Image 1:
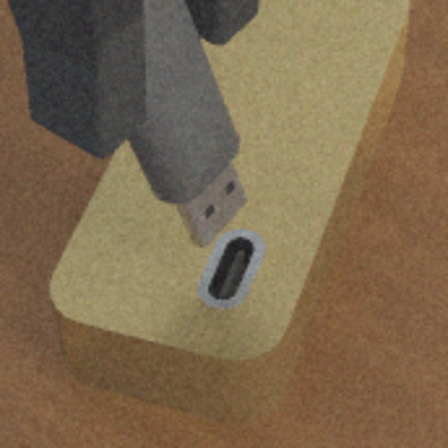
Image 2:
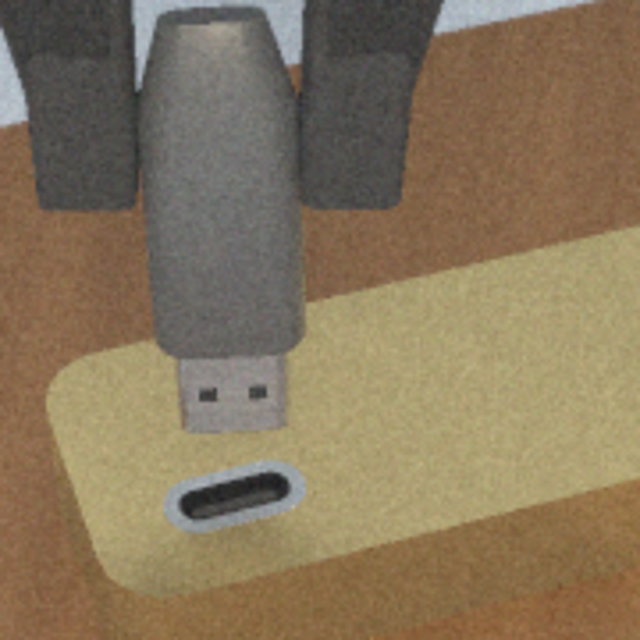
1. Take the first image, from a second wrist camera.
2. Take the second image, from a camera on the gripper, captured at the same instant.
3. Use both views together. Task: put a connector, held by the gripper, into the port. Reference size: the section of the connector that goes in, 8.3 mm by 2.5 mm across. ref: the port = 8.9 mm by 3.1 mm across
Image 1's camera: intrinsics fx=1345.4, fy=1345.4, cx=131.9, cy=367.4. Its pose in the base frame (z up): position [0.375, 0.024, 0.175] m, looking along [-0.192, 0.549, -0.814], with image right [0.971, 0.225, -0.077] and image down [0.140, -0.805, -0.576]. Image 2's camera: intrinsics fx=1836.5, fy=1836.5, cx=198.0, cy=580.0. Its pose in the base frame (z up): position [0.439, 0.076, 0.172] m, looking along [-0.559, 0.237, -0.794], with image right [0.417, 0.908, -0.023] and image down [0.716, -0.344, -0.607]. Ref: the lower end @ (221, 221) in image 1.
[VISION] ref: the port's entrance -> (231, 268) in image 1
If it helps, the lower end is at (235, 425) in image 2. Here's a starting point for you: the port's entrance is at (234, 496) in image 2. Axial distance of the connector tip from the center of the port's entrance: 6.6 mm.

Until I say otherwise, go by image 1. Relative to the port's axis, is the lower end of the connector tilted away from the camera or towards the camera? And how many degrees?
towards, 10°
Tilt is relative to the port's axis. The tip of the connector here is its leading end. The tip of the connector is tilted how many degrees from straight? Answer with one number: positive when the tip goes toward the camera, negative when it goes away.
+10°
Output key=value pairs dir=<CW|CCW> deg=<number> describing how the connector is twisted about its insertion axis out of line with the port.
dir=CW deg=17
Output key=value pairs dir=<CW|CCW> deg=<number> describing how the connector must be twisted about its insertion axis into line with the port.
dir=CCW deg=17
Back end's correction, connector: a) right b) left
a
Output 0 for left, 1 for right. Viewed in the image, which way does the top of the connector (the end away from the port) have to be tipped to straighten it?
1
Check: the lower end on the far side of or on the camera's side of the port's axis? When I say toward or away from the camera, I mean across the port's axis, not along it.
far side
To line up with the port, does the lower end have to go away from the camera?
no
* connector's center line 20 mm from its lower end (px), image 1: (152, 64)
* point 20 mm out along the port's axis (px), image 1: (228, 134)
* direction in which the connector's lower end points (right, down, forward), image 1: [0.36, 0.67, 0.65]
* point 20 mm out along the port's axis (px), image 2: (232, 308)
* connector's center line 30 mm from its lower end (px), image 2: (211, 24)
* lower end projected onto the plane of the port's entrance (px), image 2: (236, 483)
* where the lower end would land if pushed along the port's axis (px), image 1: (222, 262)
